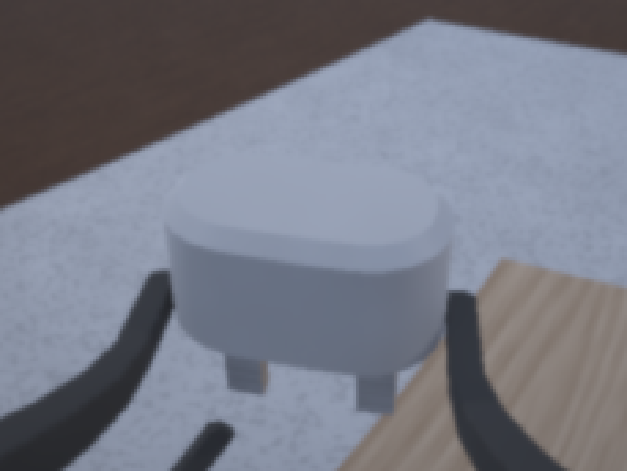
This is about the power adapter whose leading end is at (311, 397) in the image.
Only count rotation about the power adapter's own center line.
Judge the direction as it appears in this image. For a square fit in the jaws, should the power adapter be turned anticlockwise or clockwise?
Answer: anticlockwise
